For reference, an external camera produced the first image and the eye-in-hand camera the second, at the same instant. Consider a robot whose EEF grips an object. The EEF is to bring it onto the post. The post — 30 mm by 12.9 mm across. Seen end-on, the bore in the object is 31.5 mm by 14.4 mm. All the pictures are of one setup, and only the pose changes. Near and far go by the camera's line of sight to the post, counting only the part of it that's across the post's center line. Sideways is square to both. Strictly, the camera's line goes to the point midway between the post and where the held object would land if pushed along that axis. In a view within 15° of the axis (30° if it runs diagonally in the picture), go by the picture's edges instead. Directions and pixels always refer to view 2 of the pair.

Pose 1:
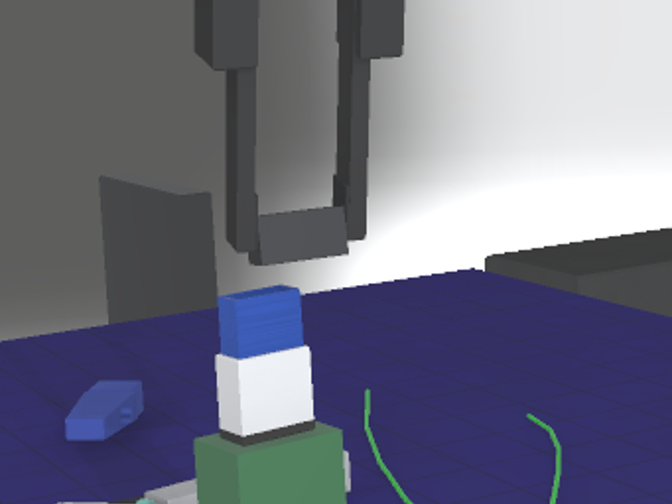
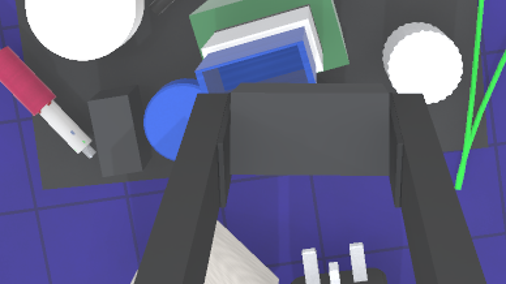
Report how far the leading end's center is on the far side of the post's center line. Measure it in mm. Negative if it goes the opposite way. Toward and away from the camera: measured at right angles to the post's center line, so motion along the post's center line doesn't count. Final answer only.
4.7
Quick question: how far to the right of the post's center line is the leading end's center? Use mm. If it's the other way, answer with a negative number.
15.9
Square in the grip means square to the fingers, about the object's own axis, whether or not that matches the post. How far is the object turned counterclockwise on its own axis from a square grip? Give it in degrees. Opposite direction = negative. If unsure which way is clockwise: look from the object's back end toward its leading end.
0
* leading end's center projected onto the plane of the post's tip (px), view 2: (311, 105)

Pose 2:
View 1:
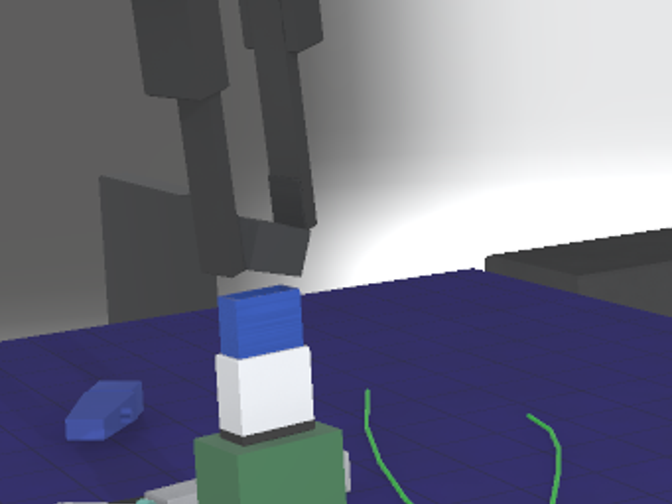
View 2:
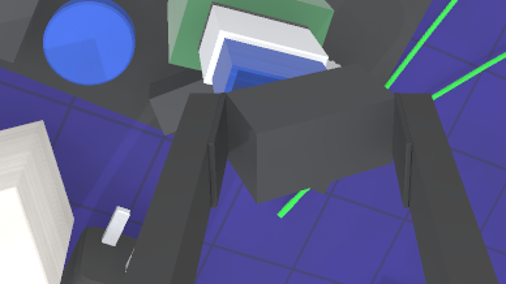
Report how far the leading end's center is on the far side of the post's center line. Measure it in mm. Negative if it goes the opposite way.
-0.7
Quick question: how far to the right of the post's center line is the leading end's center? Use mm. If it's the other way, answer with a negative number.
2.1
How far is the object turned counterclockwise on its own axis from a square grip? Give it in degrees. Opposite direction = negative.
-2
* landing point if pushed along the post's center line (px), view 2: (287, 95)

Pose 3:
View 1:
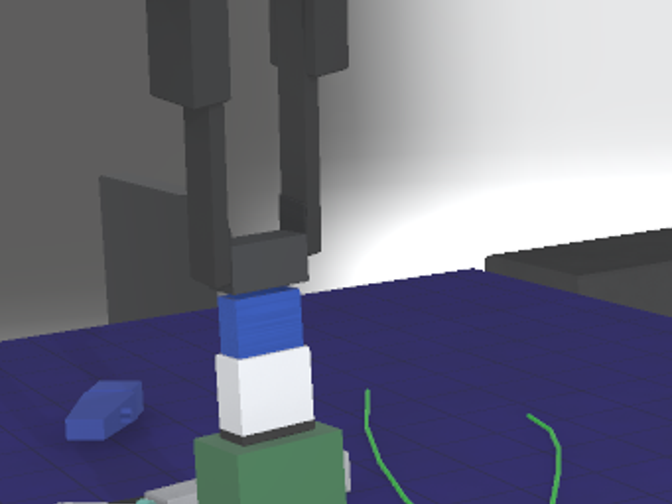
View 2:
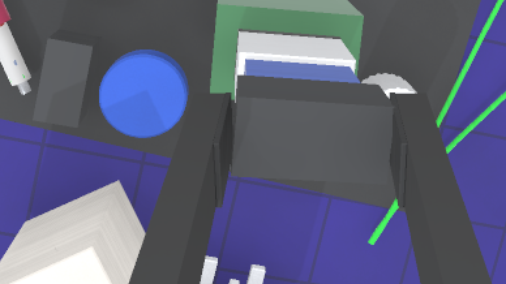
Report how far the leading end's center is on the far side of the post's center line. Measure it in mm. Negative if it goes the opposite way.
0.3
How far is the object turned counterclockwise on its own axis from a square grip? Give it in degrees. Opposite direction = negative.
-6
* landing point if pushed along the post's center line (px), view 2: (304, 111)

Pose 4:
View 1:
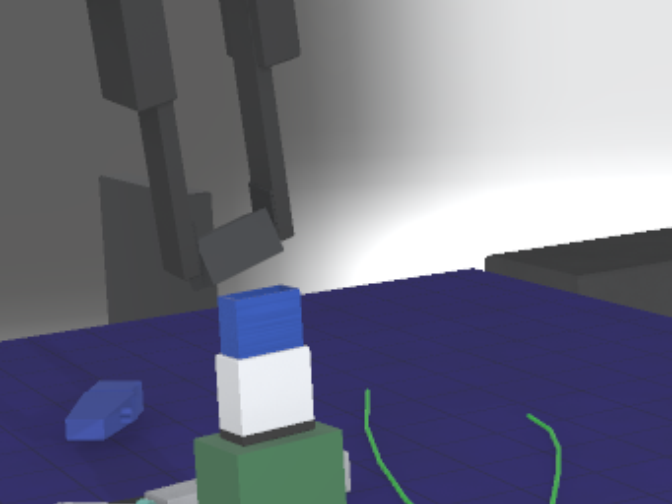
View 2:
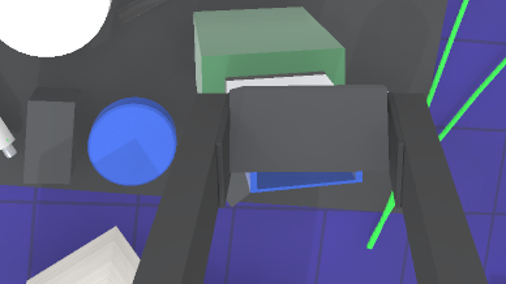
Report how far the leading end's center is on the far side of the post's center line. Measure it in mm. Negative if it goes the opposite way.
-12.4
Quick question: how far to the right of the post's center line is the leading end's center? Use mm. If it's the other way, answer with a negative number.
6.2
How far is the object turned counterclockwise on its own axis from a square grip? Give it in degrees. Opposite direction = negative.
1
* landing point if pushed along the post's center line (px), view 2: (307, 113)

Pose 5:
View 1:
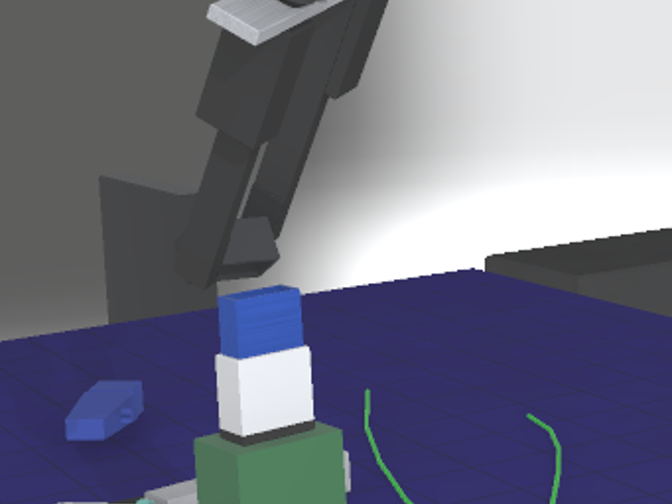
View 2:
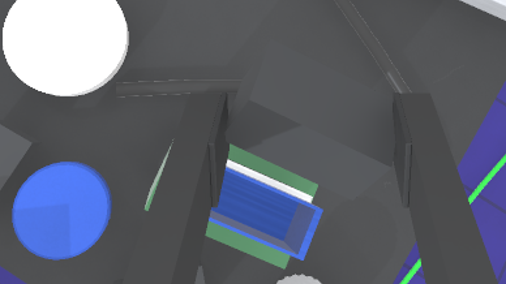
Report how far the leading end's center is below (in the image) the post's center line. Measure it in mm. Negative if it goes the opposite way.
-17.3
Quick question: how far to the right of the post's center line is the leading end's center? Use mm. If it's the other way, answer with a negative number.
8.2
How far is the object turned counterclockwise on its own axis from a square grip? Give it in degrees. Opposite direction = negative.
-14
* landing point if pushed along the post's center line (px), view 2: (291, 138)

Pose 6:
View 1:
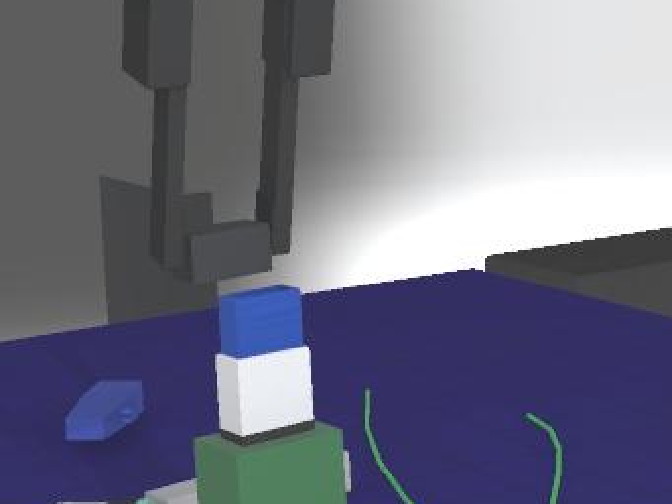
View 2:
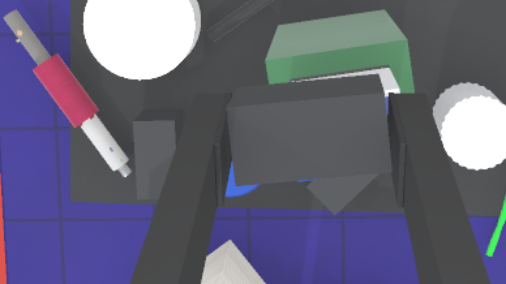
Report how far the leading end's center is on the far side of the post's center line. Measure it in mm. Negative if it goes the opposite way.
-11.8
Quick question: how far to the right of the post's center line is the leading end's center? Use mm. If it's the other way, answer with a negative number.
-9.4
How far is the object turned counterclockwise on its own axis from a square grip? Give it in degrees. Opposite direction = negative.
6
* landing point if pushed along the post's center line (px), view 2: (311, 108)
